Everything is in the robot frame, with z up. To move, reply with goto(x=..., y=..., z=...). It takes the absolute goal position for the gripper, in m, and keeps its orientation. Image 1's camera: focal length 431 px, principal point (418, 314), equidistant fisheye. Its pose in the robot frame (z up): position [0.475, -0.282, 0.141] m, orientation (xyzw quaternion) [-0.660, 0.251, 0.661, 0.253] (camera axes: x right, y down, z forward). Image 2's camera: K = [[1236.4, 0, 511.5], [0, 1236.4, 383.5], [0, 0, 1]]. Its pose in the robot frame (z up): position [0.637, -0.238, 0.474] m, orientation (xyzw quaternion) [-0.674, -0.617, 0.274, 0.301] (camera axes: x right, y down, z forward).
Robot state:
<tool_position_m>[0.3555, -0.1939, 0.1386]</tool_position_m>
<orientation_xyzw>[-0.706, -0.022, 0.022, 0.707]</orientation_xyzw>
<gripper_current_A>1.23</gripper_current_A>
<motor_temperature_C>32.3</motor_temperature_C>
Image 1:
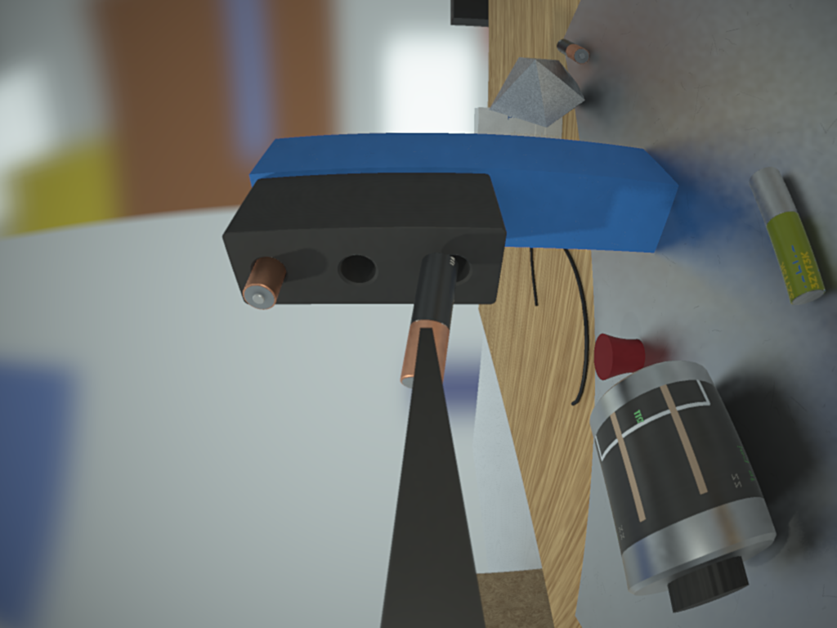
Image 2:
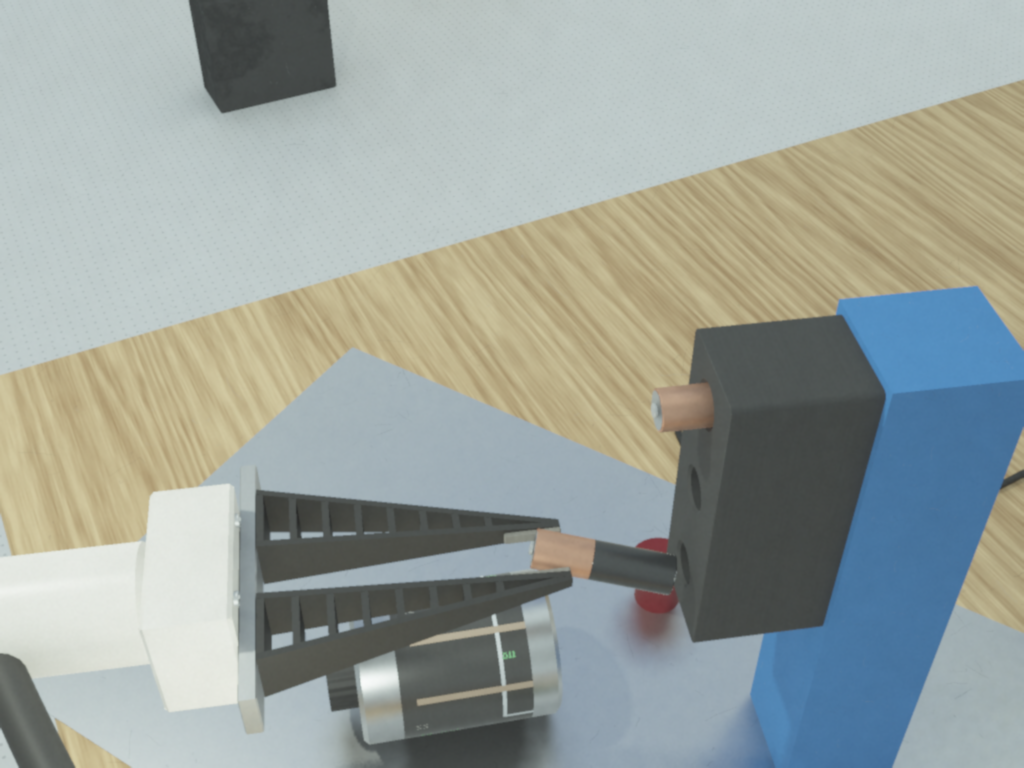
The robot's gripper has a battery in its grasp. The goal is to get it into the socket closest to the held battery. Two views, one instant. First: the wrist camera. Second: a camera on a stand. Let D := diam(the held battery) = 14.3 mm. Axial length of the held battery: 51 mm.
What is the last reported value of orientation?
[-0.706, -0.022, 0.022, 0.707]
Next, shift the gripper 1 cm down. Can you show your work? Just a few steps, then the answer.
Now at [0.3555, -0.1939, 0.1386]
Move by [0.0000, 0.0000, -0.0100]
x: 0.3555 + 0.0000 = 0.3555
y: -0.1939 + 0.0000 = -0.1939
z: 0.1386 - 0.0100 = 0.1286
=> goto(x=0.3555, y=-0.1939, z=0.1286)
